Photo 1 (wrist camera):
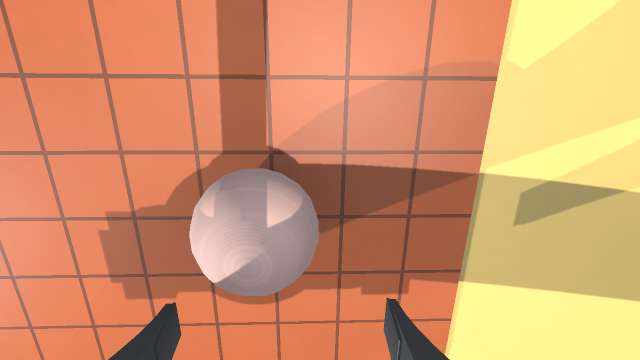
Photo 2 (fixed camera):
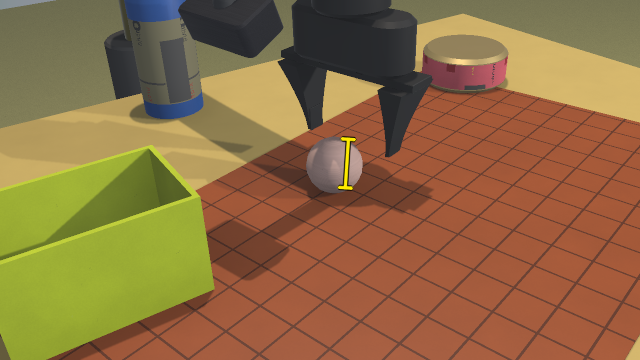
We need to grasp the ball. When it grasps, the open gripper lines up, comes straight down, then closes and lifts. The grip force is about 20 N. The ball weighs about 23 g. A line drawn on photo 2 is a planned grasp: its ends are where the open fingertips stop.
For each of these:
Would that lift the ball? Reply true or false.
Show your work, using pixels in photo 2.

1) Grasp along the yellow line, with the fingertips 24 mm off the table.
Open fingertips: [345, 187] and [348, 139]
Way in: clear.
The fingers overlap it by 18 mm from their tips.
Width at the pads: 40 mm
Once gripped, the pads press on it about 10° from head-on.
Weight: about 23 g
Center of mass: [334, 164], 9 mm horizontally from the middle of where it's gripped
The pads can hold that.
Answer: true
